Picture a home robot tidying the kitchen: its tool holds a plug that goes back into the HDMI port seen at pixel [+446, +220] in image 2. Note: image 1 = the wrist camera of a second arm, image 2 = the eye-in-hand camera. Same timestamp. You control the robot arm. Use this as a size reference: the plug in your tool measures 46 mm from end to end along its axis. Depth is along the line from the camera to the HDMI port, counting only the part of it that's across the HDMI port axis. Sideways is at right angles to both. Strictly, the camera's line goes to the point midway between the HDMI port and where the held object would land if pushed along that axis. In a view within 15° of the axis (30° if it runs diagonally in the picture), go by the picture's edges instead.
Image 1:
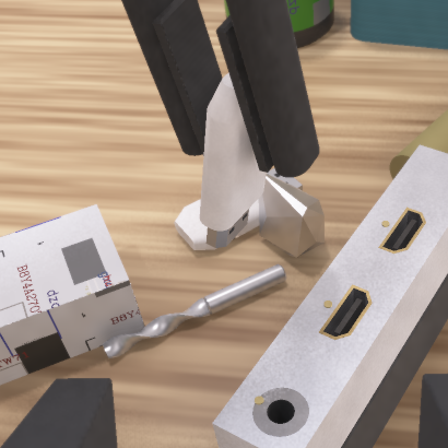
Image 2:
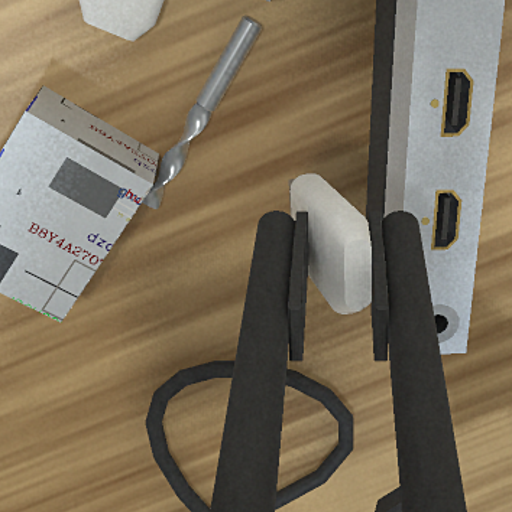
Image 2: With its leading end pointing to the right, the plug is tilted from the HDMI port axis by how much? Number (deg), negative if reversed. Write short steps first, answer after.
Leading end at (299, 207)
30 mm back along its center line: (334, 248)
If it were straight, that would be at (310, 265)
The difference has a component of 28.7 px to the right
At about 4.94 px/mm, that's 28.7 / 4.94 = 5.8 mm
Its tail end leans asin(5.8 / 30) = 11° that way, so its leading end points to the left
Answer: -11
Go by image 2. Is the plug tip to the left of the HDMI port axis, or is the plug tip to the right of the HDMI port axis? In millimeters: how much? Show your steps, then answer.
Leading end at (299, 207), HDMI port at (446, 220)
Gap along the axis ≈ 3.9 mm
Pushed straight in, it lands at (297, 200)
Its miss has a component of 131.1 px to the left
Scale that way ≈ 4.15 px/mm
Offset = 131.1 / 4.15 = 31.6 mm
Answer: 31.6 mm left
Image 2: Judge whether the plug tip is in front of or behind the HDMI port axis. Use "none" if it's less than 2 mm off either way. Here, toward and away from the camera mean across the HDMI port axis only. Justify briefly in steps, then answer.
Image 2: leading end at (299, 207), HDMI port at (446, 220)
Image 1: leading end at (229, 231), HDMI port at (348, 313)
Let g be the gap along the axis, d the offset away from image 2's camera, and s the offset to the right in image 2
s ≈ -31.6 mm
In image 2 it looks -19.6 mm out along the axis: 0.47 g + 0.87 d + 0.14 s = -19.6
In image 1 it looks 20.1 mm out along the axis: 0.62 g - 0.78 d - 0.08 s = 20.1
Solving: g = 3.8 mm, d = -19.5 mm
Answer: In front
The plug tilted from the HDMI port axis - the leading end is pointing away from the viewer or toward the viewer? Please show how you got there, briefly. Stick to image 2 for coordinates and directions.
If it were straight, the plug would be seen about 24° from end-on
It's seen about 21° from end-on
Its tail end leans 24 - 21 = 3° toward the viewer, so its leading end points away from the viewer
Answer: Away
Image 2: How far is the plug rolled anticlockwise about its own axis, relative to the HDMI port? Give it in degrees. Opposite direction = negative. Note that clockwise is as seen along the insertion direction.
2
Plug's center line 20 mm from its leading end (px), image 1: (236, 169)
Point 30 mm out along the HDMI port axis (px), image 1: (348, 219)
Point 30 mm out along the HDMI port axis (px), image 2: (479, 277)
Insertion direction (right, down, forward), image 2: [-0.12, -0.42, 0.90]
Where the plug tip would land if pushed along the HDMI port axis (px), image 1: (231, 242)
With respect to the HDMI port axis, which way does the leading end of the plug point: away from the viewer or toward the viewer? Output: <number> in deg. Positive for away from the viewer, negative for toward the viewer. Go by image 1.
0
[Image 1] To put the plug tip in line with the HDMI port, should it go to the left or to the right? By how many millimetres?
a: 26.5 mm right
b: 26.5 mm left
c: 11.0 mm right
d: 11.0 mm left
a
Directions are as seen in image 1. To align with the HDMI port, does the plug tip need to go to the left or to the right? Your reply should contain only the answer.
Right
